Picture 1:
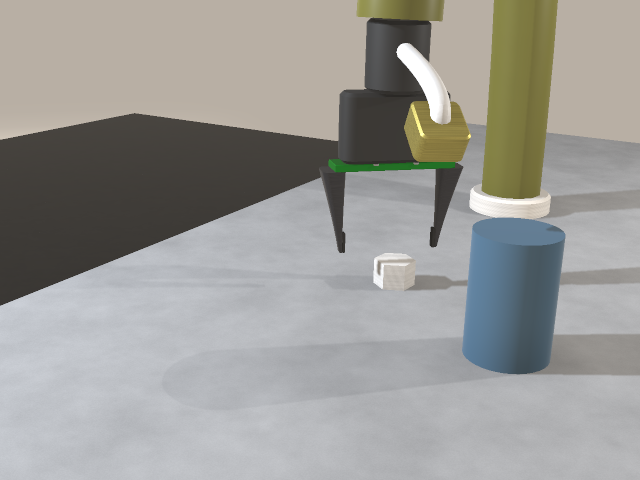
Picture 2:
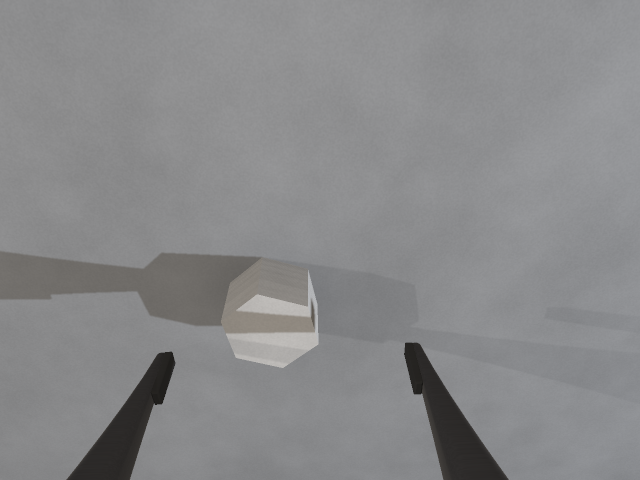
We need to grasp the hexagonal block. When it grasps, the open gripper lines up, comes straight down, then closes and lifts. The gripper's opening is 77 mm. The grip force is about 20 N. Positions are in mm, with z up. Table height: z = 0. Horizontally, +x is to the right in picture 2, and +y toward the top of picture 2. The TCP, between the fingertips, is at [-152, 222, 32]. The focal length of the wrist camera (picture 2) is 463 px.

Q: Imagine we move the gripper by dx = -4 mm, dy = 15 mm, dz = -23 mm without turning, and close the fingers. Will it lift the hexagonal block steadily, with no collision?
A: No.

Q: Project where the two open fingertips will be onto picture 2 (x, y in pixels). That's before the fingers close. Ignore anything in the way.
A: [171, 279] and [386, 271]

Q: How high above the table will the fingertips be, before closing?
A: 9 mm

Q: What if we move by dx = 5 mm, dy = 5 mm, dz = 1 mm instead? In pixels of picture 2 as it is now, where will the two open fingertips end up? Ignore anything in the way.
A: [187, 346] and [422, 336]

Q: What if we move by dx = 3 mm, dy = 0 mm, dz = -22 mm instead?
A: [196, 313] and [401, 305]

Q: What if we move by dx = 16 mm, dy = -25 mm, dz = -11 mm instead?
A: [234, 381] and [434, 373]
